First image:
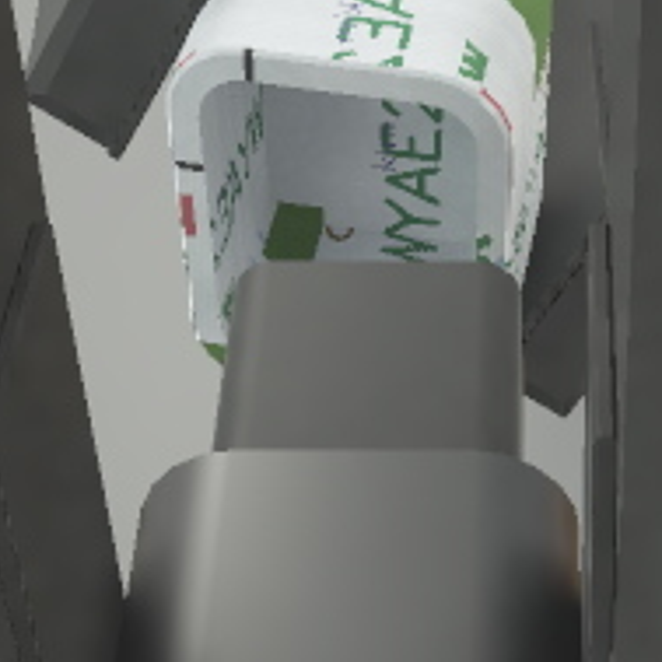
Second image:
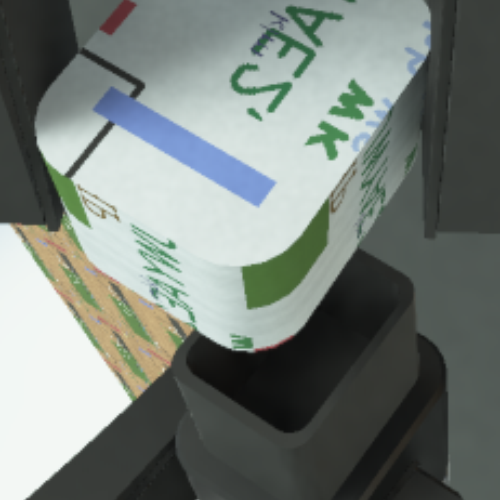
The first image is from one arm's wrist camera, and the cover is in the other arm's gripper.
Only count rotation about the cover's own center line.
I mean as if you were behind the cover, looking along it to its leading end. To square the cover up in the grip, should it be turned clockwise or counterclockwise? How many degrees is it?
31° counterclockwise

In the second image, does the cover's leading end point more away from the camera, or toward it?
Away

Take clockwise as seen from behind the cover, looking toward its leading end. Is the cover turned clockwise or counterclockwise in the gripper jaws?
Clockwise

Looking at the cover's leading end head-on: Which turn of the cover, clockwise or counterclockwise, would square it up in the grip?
Clockwise
